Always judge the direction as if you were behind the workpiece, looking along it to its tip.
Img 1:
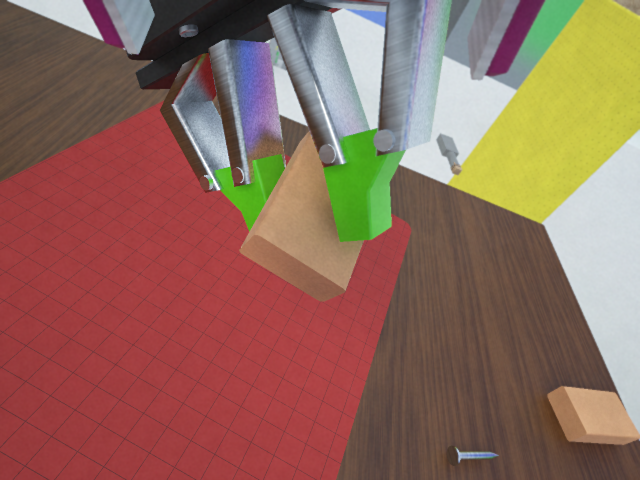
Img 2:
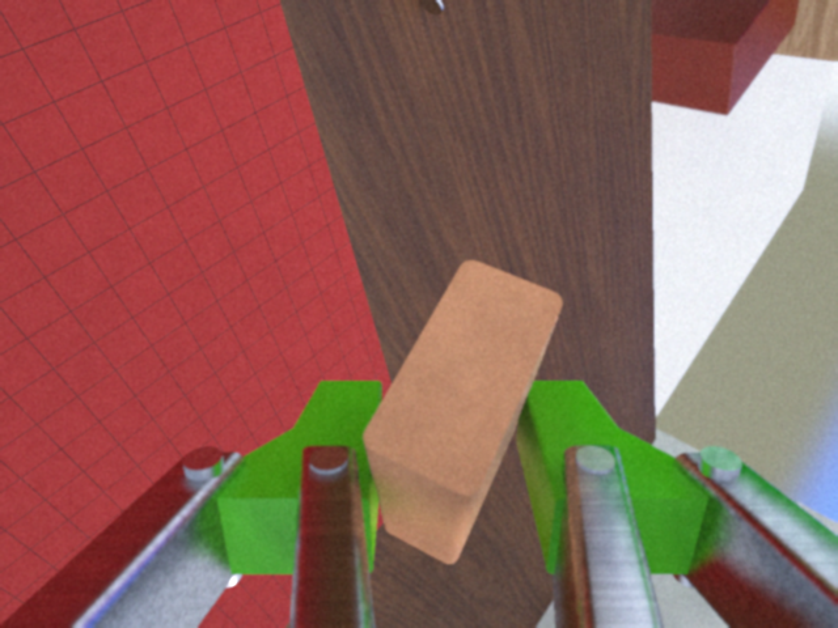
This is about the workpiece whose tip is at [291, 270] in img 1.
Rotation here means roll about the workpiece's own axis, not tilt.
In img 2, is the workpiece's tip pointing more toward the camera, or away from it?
Away
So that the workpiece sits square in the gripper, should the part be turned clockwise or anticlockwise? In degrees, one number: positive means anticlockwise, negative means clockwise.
27
